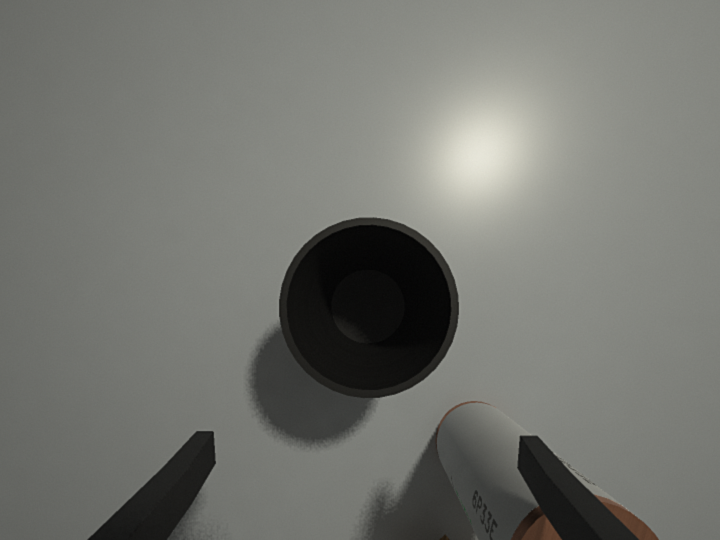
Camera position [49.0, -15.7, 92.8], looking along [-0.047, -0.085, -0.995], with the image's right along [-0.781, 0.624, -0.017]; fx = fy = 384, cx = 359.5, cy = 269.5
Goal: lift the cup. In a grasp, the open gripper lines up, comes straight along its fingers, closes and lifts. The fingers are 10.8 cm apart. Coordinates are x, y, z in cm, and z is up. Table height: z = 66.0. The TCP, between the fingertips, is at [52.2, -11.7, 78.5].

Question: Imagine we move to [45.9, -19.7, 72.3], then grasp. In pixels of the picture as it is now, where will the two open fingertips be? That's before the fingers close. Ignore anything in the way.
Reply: [265, 211] and [465, 212]

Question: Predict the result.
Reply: It slips out as the fingers close.

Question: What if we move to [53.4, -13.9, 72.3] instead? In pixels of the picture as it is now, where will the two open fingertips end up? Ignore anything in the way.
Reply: [219, 384] and [426, 386]

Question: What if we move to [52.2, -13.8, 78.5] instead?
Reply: [181, 401] and [480, 405]

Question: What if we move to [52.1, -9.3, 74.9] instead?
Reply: [281, 460] and [525, 464]

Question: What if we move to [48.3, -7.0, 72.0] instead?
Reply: [378, 426] and [587, 429]

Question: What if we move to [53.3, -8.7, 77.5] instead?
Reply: [251, 521] and [540, 526]

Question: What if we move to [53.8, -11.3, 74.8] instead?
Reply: [225, 448] and [464, 451]

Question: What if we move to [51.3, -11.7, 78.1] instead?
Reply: [239, 427] and [532, 431]

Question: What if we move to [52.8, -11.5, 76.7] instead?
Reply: [223, 445] and [492, 448]
